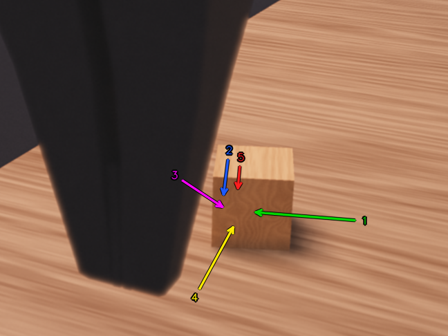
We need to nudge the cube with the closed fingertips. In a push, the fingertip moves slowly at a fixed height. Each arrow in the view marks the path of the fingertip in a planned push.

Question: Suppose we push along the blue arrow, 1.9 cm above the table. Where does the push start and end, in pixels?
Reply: From (227, 159) to (223, 194)

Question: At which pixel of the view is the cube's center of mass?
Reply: (252, 196)

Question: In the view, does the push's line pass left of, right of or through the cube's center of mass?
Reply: Left of it

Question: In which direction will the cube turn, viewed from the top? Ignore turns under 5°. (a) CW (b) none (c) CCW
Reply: c
